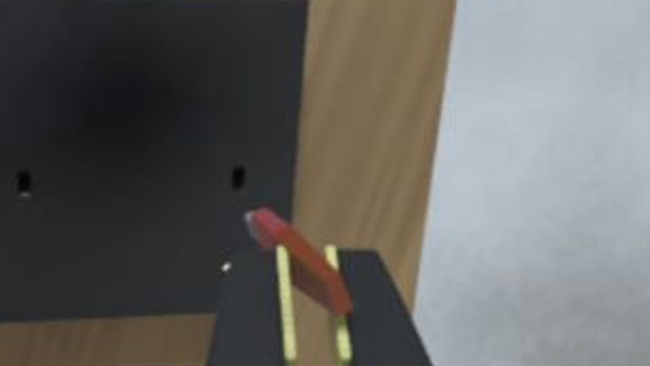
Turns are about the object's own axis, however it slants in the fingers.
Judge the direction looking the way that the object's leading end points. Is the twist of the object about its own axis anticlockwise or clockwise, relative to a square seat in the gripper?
anticlockwise
